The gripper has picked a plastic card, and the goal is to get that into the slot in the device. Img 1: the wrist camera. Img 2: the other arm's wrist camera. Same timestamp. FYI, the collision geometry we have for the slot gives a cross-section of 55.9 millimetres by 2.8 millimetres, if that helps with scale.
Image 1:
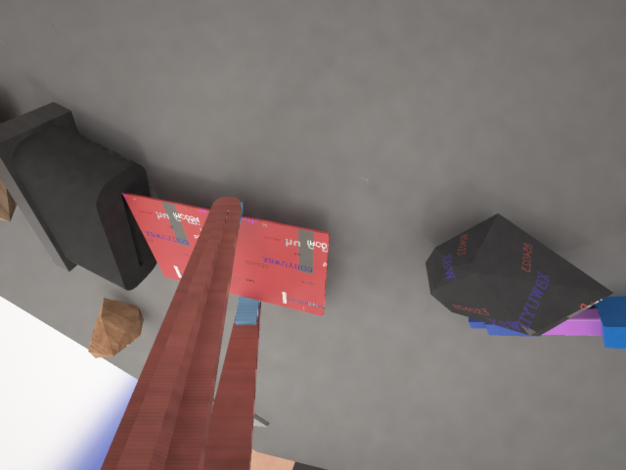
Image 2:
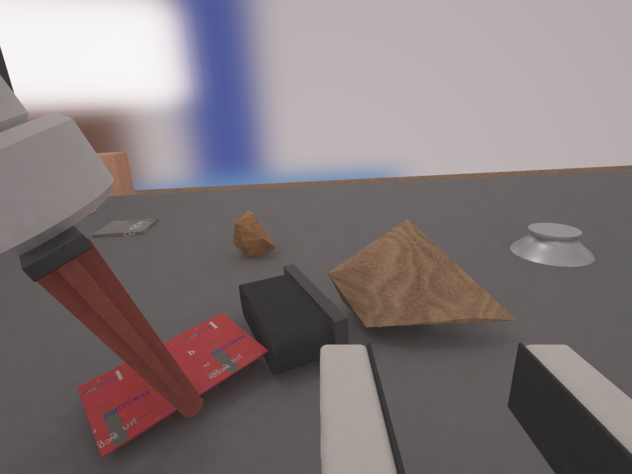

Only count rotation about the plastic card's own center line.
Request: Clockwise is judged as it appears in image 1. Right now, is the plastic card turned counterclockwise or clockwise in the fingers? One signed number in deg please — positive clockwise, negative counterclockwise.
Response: 3.5

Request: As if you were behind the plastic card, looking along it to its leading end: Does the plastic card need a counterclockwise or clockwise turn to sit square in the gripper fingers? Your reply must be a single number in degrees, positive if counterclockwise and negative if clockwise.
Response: 3.5

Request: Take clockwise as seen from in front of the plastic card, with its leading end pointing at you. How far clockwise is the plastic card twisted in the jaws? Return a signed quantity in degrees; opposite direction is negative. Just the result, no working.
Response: -3.5

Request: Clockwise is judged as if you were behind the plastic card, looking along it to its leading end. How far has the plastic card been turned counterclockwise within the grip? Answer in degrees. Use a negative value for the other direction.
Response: -3.5
